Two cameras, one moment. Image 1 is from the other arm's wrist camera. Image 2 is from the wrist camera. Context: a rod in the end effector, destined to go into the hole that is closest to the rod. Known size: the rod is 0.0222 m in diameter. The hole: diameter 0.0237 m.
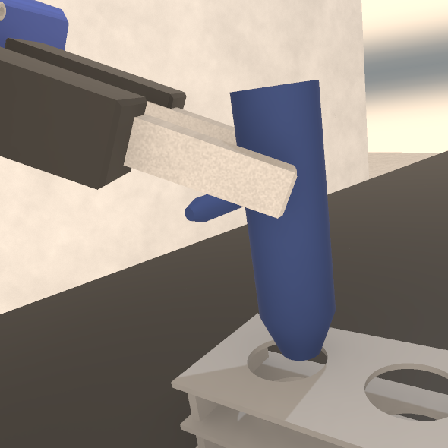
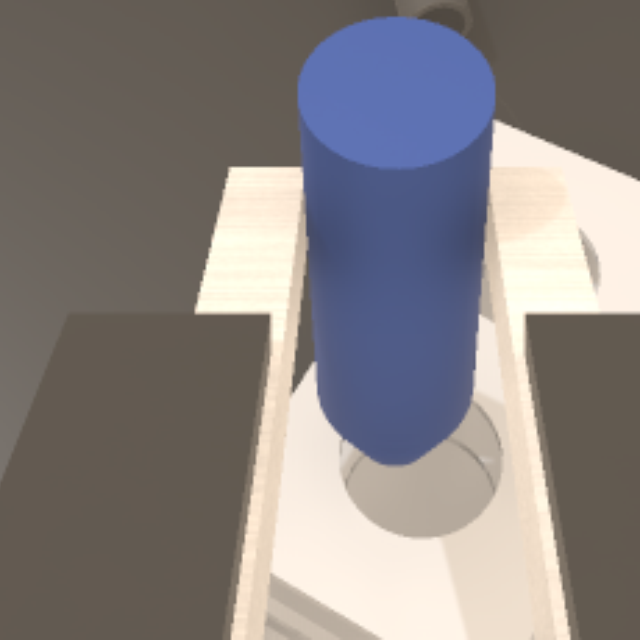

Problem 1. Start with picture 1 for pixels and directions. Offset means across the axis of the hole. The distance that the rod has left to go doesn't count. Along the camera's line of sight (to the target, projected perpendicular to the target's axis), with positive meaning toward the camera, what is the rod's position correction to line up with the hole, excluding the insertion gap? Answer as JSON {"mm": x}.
{"mm": 3.5}

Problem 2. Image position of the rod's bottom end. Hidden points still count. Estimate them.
x=301, y=350

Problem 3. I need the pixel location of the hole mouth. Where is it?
x=286, y=358

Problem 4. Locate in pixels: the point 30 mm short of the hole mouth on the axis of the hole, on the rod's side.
x=275, y=263

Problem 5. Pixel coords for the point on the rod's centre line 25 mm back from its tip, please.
x=293, y=273

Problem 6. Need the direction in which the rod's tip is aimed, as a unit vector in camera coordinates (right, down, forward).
[0.14, 0.93, 0.33]

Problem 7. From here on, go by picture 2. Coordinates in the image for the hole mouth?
x=420, y=456

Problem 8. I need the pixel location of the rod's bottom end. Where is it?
x=394, y=427

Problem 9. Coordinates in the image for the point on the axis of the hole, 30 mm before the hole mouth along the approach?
x=424, y=344

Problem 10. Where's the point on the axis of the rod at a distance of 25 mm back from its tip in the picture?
x=395, y=335

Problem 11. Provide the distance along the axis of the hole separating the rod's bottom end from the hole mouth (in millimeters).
0.2

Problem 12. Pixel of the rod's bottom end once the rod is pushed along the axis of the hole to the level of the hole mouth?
x=394, y=428

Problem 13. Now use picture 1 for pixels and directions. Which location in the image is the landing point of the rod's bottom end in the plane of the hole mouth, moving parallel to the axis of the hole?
x=301, y=350

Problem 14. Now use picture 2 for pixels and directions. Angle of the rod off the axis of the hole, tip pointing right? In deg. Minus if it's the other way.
0.0
